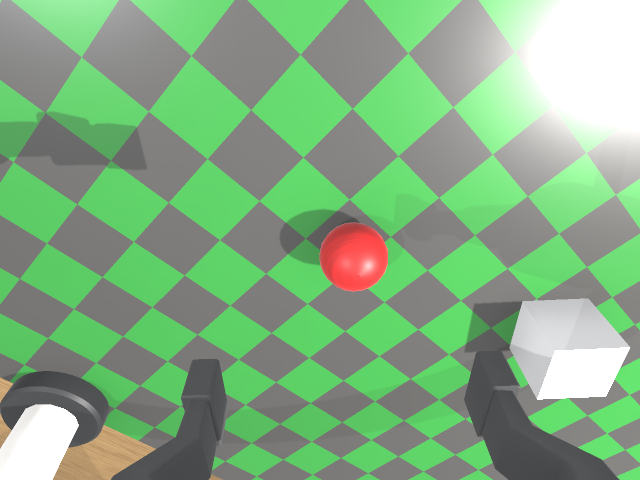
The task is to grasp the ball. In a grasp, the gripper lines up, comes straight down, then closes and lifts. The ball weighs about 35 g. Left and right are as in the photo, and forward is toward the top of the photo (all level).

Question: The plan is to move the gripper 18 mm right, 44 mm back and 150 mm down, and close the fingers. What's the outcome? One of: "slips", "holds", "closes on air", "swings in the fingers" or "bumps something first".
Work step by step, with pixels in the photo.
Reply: Open fingertips: [294, 247] and [413, 244]
Their height above the table: 26 mm
Way in: clear.
The fingers overlap it by 22 mm from their tips.
Width at the pads: 47 mm
Once gripped, the pads press on it about 10° from head-on.
Weight: about 35 g
Center of mass: [353, 256], 11 mm horizontally from the middle of where it's gripped
The pads can hold that.
Answer: holds

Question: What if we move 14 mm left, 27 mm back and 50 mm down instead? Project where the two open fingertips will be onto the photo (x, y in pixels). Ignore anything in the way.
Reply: [218, 335] and [395, 330]

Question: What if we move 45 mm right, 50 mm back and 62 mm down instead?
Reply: [341, 347] and [497, 343]
